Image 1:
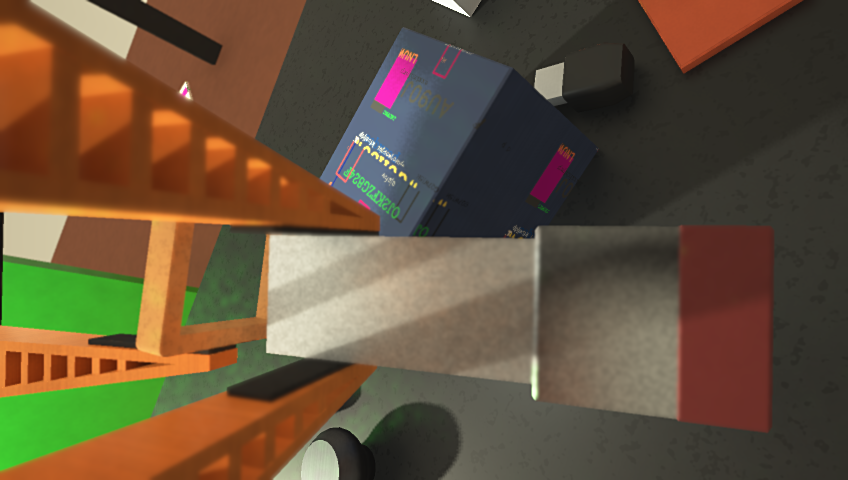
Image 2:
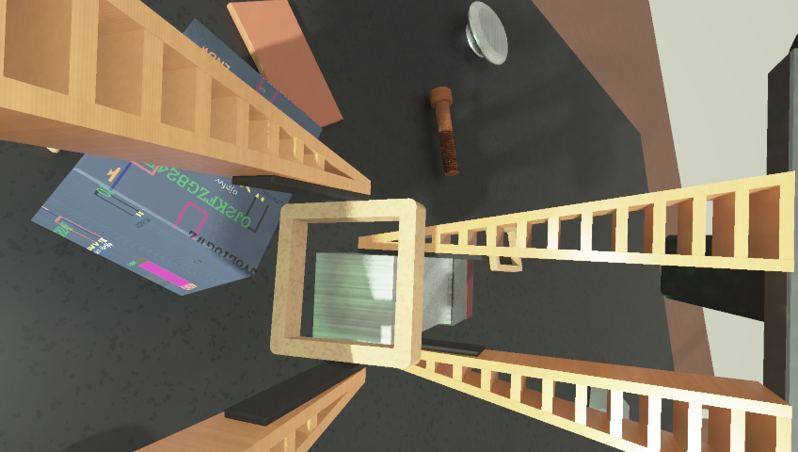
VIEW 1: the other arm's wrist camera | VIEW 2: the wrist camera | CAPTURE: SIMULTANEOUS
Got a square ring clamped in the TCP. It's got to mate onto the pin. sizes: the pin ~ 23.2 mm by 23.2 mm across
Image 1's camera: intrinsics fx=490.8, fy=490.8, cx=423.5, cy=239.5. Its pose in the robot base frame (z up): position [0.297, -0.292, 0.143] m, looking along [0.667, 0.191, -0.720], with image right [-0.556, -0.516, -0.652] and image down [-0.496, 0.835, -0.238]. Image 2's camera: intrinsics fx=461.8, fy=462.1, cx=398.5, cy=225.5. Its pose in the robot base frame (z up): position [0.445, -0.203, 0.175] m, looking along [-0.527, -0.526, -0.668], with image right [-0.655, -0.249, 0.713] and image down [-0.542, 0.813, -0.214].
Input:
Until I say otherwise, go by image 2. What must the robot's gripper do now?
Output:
Swing the square ring's rear end 5.6° toward the bottom of the picture, pivoting on its leading end. Move the square ring 4.3 mm toward the bottom of the picture and 7.1 mm further from the camera. Then push it straight on.
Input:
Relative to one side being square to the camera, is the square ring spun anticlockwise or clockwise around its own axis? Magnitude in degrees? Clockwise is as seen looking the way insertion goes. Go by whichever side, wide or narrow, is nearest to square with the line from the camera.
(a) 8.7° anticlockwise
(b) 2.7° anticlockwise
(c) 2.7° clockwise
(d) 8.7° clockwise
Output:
b
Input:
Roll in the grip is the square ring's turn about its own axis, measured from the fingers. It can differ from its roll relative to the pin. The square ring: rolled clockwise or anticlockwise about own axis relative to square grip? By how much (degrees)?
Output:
anticlockwise, 2.0°
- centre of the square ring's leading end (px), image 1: (242, 262)
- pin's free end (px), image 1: (302, 289)
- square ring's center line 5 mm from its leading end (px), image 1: (224, 259)
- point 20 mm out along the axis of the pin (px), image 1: (229, 285)
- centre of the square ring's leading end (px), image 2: (353, 280)
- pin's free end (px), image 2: (351, 298)
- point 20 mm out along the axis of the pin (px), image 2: (310, 306)
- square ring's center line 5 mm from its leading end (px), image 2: (342, 279)
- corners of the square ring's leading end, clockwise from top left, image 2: (296, 208), (426, 203), (421, 365), (285, 350)
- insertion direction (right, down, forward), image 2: [0.37, 0.05, 0.93]
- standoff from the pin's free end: 11.2 mm
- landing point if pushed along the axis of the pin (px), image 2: (373, 277)
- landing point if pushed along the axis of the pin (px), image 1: (286, 264)
